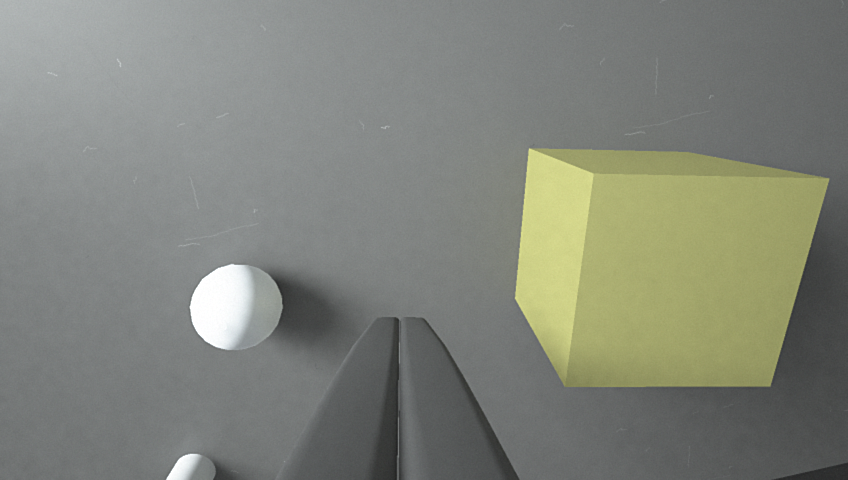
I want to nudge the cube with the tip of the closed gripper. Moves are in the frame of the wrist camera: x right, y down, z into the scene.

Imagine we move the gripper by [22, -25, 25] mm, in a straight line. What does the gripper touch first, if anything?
Nothing

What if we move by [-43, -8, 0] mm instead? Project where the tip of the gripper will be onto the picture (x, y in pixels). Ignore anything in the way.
[252, 299]

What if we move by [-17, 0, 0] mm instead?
[341, 325]

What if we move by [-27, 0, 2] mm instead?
[307, 324]

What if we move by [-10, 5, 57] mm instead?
[383, 313]

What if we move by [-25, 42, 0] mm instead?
[312, 471]

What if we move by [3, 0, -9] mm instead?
[408, 332]
